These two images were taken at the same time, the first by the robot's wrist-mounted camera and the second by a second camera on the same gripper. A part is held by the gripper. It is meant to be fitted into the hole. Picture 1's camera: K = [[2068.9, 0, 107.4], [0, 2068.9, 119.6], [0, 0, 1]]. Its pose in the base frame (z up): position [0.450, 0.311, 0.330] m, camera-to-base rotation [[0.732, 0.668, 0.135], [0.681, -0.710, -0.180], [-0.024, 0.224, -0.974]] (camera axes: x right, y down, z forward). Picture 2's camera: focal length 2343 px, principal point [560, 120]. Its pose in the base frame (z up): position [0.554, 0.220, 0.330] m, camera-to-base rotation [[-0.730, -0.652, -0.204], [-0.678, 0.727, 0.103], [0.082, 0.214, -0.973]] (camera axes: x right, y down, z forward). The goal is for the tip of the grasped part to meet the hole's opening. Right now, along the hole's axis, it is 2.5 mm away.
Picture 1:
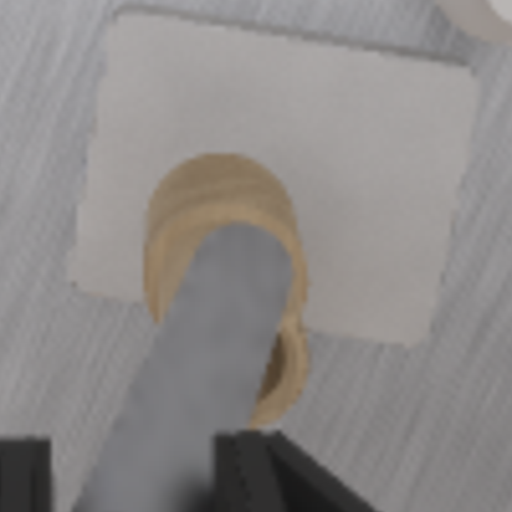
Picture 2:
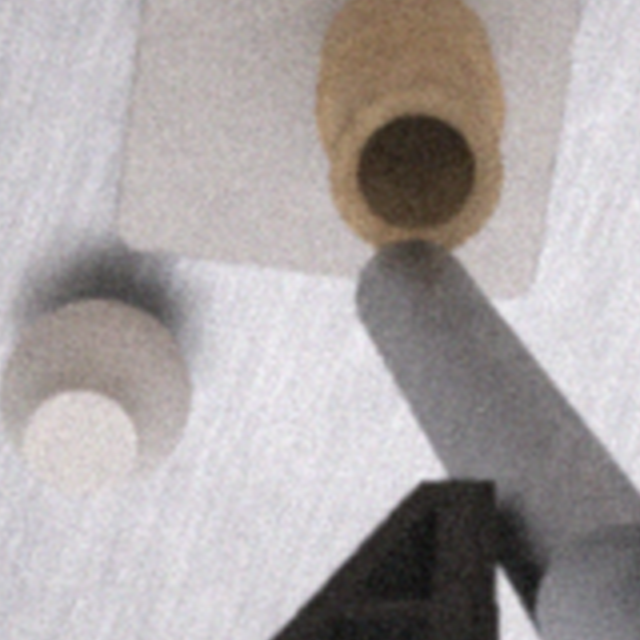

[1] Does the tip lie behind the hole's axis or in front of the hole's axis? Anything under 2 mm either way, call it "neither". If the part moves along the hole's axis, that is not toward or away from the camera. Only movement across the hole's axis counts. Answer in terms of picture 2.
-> Behind
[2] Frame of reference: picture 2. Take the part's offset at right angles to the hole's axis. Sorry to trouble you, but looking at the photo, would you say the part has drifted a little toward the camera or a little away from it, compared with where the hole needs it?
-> away
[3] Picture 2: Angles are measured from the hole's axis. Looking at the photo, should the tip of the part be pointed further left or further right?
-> It should be pointed further right.
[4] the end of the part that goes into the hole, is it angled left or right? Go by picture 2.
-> left
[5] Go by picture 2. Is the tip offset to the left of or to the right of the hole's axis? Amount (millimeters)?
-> Left, 1.4 mm
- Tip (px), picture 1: [242, 272]
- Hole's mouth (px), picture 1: [234, 362]
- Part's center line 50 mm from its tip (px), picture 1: [176, 439]
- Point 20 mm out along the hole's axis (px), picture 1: [241, 425]
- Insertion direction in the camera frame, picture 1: [0.02, -0.22, 0.97]
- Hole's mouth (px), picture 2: [416, 175]
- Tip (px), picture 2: [412, 294]
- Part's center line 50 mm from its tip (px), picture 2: [523, 460]
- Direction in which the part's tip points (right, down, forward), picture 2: [-0.24, -0.19, 0.95]
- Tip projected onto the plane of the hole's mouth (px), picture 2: [411, 287]
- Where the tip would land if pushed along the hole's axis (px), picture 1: [241, 265]
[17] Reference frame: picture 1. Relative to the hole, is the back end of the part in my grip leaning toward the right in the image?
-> No
